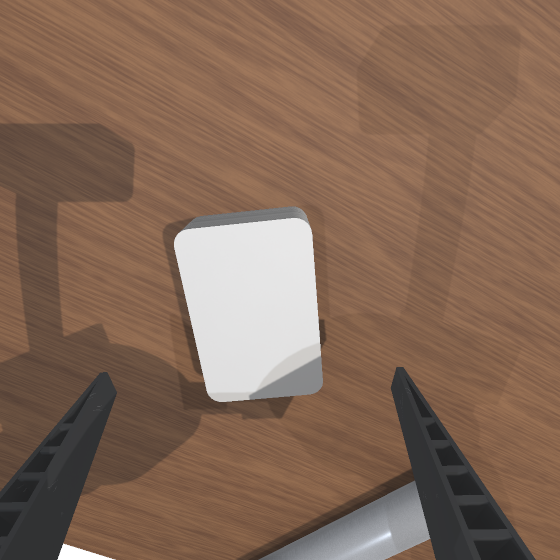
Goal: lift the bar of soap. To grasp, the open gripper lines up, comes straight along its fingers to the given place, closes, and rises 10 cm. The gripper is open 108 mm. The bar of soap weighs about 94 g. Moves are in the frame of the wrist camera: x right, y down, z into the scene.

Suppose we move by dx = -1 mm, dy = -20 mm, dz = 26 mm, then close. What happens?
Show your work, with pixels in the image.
Open fingertips: (138, 321) and (373, 317)
Their height above the table: 18 mm
Way in: clear.
The fingers overlap it by 10 mm from their tips.
Width at the pads: 56 mm
Once gripped, the pads press on it about 5° from head-on.
Weight: about 94 g
Center of mass: (256, 307)
The pads can hold that.
Answer: It's held firmly, and lifts cleanly.

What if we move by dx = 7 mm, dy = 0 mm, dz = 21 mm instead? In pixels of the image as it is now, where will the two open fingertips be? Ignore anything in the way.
(149, 369) and (393, 364)

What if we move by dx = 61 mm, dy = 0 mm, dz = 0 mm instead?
(271, 382) and (553, 377)
